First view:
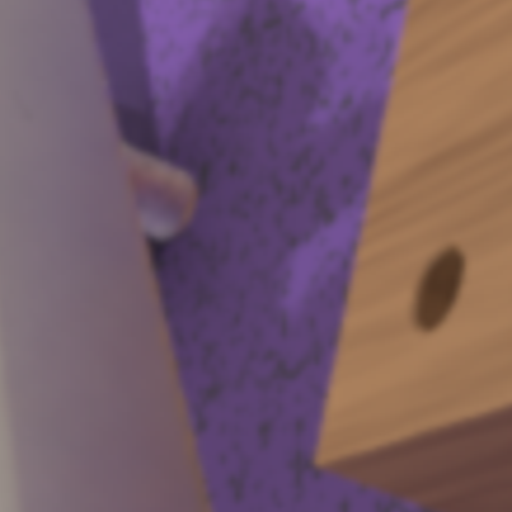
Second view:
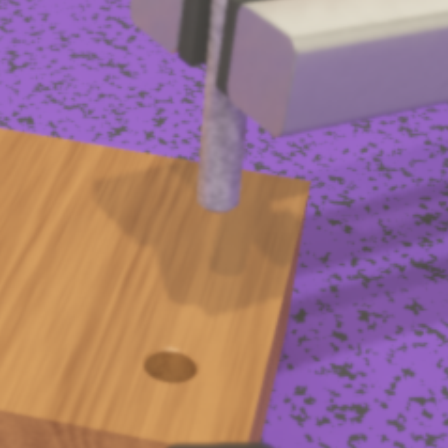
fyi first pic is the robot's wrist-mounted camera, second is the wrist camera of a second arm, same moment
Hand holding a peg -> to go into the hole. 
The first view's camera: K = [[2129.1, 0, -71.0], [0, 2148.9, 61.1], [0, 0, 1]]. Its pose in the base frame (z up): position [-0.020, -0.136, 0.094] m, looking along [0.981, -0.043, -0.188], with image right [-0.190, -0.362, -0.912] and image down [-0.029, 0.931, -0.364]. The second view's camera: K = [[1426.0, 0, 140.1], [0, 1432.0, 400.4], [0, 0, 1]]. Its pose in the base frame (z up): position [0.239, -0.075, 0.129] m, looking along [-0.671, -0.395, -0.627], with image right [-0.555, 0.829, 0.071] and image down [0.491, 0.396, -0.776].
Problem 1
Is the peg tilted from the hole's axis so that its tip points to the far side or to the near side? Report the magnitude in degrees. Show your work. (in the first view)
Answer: Tip at x=184, y=211
10 mm back along its center line: x=53, y=152
If it were straight, that would be at x=50, y=157
The difference has a component of 0.5 px to the near side
At about 3.85 px/mm, that's 0.5 / 3.85 = 0.1 mm
Its back end leans asin(0.1 / 10) = 1° that way, so its tip points to the far side
=> far side, 1°

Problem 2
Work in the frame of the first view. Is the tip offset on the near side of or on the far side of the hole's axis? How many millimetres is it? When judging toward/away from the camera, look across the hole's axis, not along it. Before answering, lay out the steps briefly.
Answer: The first view: tip at x=184, y=211, hole at x=437, y=287
The second view: tip at x=217, y=206, hole at x=170, y=364
Let g be the gap along the axis, d the offset away from the first view's camera, and s the offset downward in the first view
s ≈ 1.5 mm
In the first view it looks 17.2 mm out along the axis: 0.9 g + 0.43 d = 17.2
In the second view it looks 18.0 mm out along the axis: 0.8 g - 0.52 d - 0.31 s = 18.0
Solving: g = 20.8 mm, d = -3.5 mm
=> near side, 3.5 mm
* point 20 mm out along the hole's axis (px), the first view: x=186, y=187
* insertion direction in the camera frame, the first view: [0.91, 0.36, 0.19]
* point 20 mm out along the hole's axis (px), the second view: x=186, y=220
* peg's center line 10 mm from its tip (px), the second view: x=224, y=123
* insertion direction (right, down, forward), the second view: [-0.07, 0.78, 0.63]
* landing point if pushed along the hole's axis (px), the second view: x=199, y=355
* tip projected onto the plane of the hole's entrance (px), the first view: x=451, y=317
